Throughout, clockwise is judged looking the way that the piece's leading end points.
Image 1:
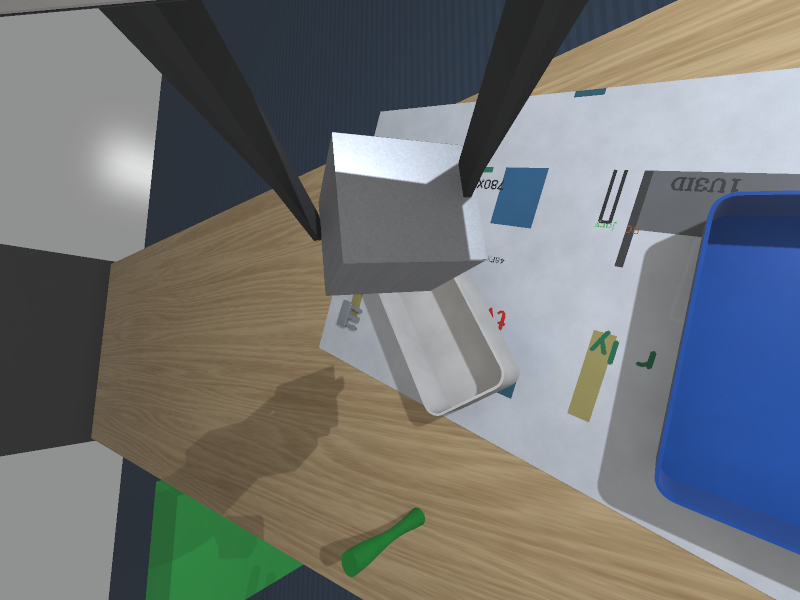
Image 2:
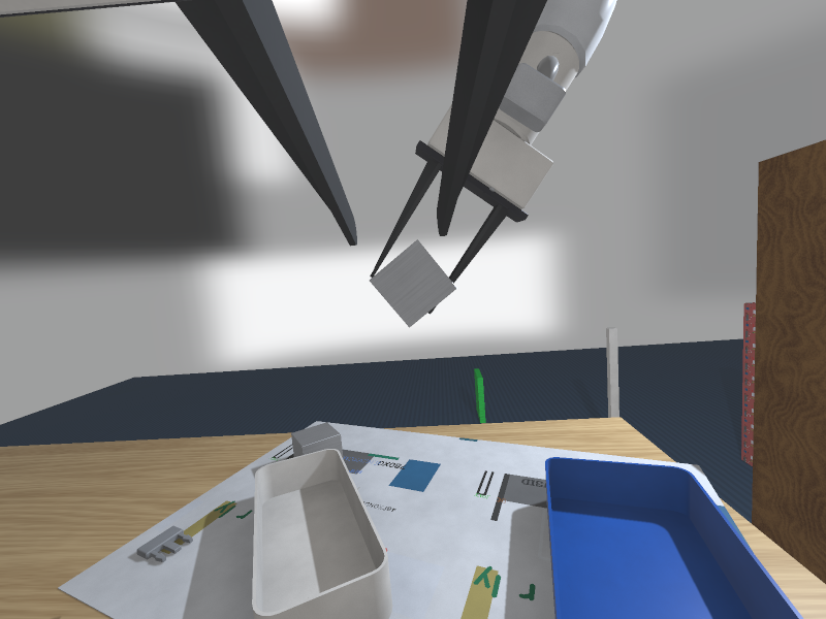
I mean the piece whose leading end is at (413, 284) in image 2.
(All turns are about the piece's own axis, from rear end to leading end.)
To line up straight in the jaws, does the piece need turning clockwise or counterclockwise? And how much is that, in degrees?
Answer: clockwise, 18°
